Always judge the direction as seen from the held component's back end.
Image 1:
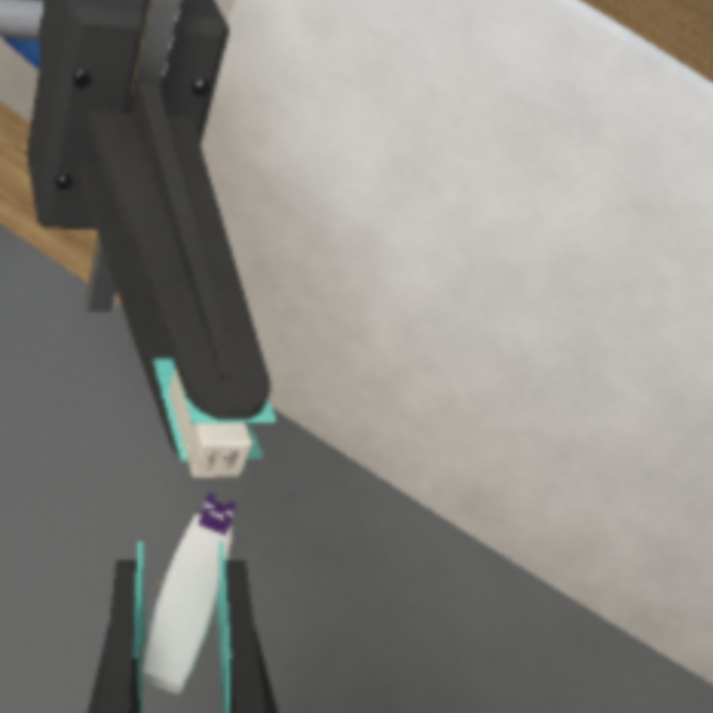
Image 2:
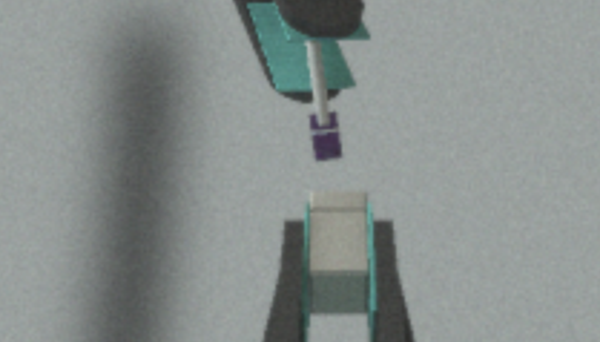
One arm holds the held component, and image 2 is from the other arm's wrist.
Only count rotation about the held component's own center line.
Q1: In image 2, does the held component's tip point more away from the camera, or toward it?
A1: Toward
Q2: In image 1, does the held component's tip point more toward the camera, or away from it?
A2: Away
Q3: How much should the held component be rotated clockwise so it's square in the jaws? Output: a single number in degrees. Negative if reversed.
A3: -17
